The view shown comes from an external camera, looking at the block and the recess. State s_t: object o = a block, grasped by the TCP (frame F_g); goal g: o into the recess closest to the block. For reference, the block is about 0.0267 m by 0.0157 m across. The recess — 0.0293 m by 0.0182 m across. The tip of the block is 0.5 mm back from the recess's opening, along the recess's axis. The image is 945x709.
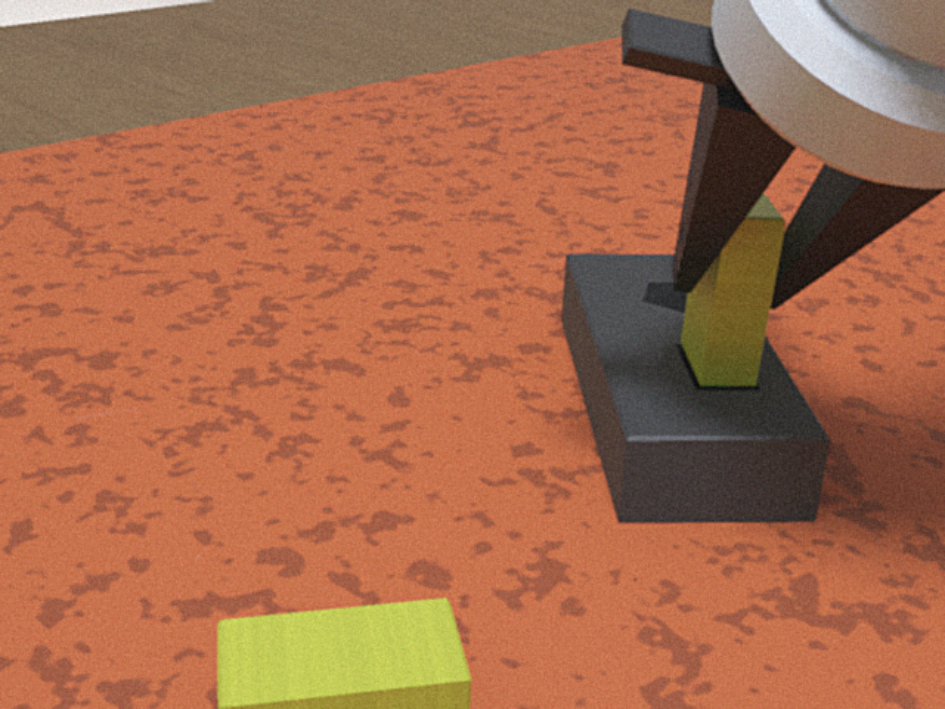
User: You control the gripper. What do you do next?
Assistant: It's lined up and straight, so slide it straight in.
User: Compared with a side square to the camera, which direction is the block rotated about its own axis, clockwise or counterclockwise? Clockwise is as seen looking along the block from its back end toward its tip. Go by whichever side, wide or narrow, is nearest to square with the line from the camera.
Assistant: counterclockwise
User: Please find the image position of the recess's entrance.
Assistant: (716, 366)
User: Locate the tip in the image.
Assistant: (716, 364)
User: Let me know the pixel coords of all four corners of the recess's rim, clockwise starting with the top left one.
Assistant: (674, 343), (735, 344), (761, 390), (696, 390)
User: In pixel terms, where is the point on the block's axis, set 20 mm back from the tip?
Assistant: (727, 301)
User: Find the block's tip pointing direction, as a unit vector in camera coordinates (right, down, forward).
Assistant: [-0.05, 0.89, 0.46]
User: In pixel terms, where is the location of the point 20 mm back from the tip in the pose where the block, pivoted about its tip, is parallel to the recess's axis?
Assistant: (725, 301)
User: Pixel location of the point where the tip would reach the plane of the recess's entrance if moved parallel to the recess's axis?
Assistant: (716, 366)
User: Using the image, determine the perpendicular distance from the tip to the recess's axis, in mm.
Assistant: 0.1
